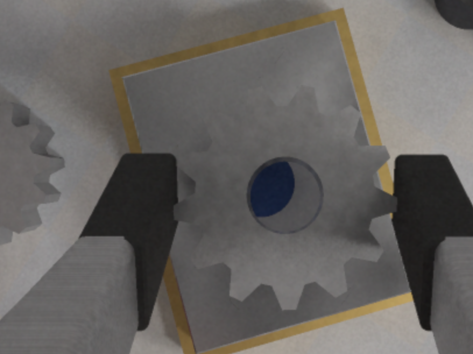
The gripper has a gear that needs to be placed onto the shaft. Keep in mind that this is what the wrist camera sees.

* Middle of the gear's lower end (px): (285, 196)
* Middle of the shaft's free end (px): (260, 183)
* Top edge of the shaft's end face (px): (260, 149)
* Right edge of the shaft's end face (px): (294, 183)
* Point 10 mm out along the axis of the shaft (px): (260, 183)
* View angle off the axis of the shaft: 1°
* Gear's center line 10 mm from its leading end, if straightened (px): (286, 198)
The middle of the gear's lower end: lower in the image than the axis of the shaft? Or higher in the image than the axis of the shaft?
Lower
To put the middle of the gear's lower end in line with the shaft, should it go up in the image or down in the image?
Up
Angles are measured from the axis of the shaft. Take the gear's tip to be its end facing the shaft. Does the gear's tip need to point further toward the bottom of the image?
No
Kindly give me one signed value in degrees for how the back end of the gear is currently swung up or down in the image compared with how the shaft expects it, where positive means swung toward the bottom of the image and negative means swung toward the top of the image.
-3°
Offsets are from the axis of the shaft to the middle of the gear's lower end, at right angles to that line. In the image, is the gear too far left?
No
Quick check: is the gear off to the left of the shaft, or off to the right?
It's off to the right.
